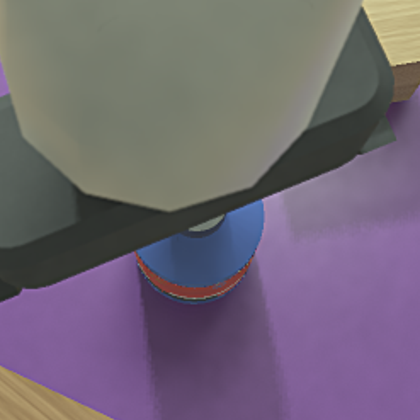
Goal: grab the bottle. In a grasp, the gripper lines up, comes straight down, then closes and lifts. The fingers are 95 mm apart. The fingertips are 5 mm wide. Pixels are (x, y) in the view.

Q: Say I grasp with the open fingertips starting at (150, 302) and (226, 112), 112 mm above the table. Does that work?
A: Yes
